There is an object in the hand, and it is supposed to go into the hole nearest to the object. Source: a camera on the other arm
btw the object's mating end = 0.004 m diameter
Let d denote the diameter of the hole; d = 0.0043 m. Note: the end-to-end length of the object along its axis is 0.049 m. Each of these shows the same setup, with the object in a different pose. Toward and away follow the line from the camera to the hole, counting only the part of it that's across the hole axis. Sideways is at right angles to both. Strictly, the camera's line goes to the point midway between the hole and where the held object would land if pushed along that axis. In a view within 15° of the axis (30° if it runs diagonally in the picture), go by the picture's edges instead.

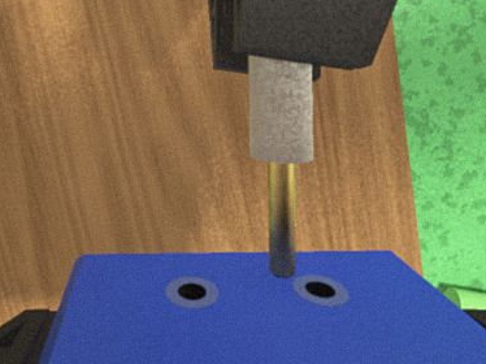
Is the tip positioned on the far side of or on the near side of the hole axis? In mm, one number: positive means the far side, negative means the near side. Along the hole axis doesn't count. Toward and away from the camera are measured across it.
0.4
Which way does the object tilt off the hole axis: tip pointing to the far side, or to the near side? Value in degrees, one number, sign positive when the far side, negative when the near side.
-2
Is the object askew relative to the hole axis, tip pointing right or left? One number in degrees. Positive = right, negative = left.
1
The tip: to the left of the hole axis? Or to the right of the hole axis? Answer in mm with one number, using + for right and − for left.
-5.4
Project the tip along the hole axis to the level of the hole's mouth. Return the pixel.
[282, 281]

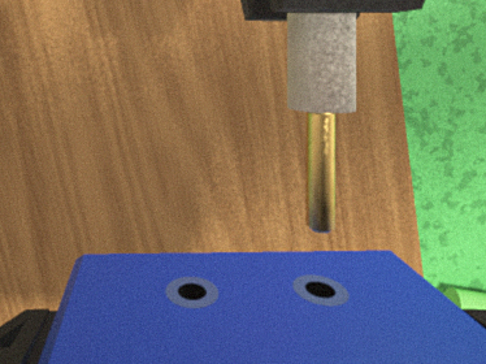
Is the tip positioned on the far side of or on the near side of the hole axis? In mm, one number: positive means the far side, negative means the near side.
0.0
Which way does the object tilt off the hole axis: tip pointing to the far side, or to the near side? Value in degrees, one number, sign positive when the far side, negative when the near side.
0
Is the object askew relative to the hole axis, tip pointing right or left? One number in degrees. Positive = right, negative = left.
0
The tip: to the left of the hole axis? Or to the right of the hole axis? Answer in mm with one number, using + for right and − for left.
0.0
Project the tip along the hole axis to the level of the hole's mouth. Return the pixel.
[320, 289]

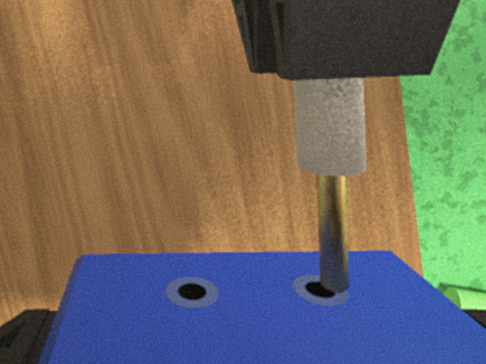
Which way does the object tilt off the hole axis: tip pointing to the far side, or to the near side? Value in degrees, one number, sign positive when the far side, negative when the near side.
1
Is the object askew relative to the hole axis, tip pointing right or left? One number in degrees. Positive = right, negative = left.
2
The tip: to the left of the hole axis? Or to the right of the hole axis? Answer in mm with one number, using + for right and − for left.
2.0
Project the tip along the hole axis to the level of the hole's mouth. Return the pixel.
[334, 291]
